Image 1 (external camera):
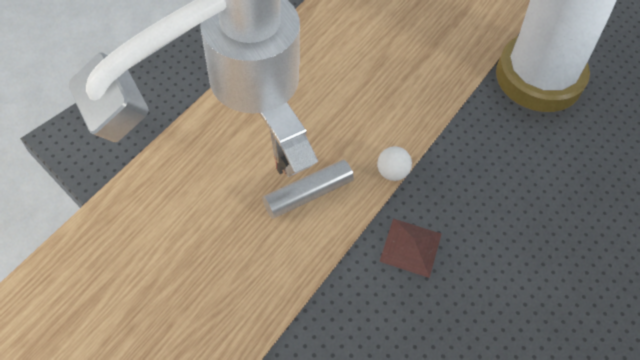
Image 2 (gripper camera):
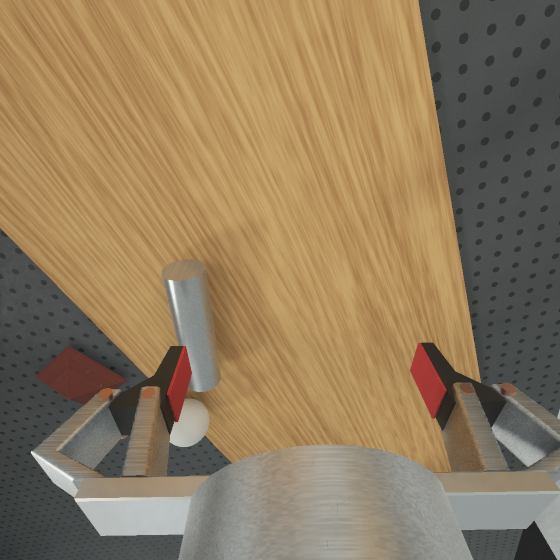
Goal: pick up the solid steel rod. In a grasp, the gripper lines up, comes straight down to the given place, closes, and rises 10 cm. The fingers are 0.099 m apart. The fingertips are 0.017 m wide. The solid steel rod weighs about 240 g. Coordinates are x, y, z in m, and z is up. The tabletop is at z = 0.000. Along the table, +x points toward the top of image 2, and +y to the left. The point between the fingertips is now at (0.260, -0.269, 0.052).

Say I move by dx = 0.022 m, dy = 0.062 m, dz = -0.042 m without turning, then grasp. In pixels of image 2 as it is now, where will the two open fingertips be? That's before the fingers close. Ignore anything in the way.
(81, 269) and (274, 267)

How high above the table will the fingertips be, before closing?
0.010 m

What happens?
It's held firmly, and lifts cleanly.
